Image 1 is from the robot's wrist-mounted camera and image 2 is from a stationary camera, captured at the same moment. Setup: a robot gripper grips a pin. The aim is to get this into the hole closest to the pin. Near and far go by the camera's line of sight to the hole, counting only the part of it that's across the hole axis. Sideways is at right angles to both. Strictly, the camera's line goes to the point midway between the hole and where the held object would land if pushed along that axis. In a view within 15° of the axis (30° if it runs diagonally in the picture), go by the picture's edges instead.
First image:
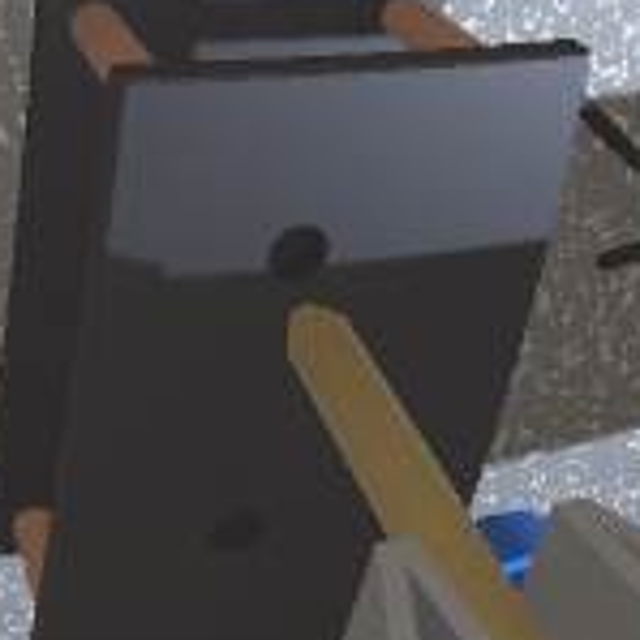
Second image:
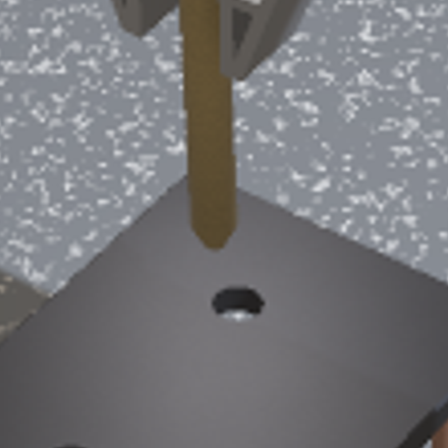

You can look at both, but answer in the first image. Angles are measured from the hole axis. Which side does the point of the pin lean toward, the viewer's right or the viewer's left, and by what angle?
The viewer's right, 3°
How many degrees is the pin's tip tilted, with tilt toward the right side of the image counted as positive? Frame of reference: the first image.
3°
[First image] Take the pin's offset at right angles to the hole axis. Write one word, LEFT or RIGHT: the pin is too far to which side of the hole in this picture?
LEFT
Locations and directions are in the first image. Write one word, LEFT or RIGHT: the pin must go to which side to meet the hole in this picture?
RIGHT
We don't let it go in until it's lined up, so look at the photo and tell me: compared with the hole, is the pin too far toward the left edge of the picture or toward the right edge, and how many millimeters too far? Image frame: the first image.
Toward the left edge, 2.8 mm
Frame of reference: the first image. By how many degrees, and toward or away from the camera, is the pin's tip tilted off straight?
3 degrees, toward the camera.
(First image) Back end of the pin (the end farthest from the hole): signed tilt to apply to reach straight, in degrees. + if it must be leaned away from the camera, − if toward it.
-3°
